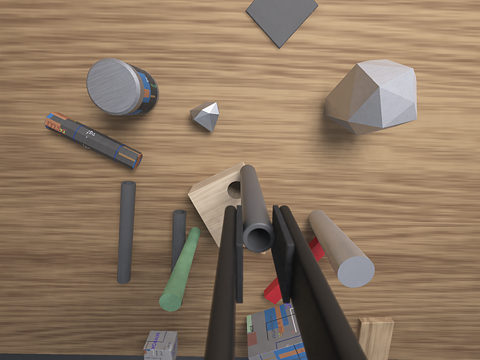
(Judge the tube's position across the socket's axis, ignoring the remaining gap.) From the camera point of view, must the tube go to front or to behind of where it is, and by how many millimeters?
To behind, 16.6 mm
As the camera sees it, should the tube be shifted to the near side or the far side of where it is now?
the far side
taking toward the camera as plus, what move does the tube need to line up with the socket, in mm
-16.6 mm
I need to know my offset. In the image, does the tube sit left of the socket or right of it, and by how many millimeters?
Right of it, 10.5 mm
